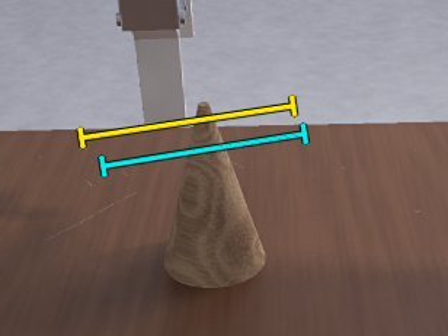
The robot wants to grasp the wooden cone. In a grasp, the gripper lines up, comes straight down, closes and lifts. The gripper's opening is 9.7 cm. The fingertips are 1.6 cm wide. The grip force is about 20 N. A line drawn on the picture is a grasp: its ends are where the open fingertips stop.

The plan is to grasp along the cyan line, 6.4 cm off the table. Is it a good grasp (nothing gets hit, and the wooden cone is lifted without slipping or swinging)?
Yes.
